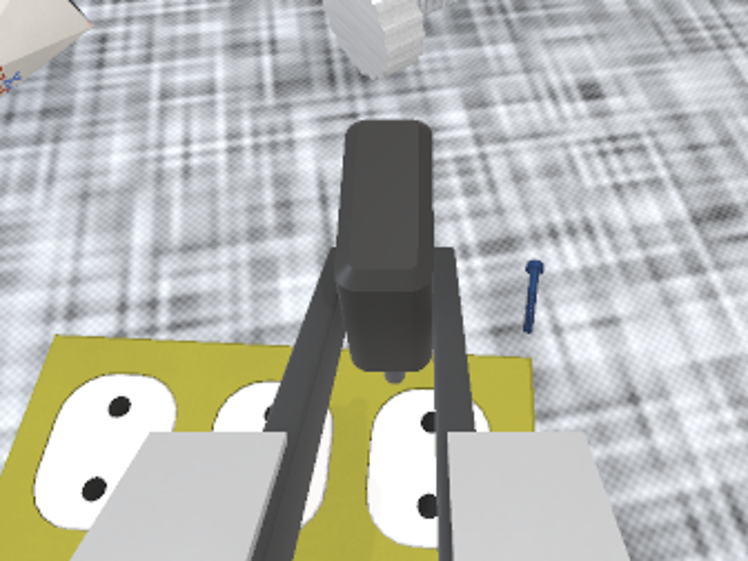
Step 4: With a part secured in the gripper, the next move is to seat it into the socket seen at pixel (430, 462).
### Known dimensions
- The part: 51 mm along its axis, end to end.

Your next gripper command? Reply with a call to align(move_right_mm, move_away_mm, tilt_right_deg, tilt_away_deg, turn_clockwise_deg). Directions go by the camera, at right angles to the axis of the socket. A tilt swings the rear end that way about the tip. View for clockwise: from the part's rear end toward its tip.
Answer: align(8.1, -15.8, 1, 2, 2)

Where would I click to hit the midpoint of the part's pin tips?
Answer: [396, 330]

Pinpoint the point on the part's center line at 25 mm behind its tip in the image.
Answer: [391, 272]

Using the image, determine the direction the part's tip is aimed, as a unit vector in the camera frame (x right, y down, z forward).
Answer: [0.00, 0.60, 0.80]

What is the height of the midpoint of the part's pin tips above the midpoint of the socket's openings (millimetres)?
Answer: 35.3

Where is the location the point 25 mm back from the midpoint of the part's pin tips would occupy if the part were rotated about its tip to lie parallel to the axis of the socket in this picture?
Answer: [394, 268]

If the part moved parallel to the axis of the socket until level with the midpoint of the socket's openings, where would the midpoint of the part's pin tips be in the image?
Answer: [397, 396]

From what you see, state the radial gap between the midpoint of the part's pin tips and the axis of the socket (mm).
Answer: 17.8
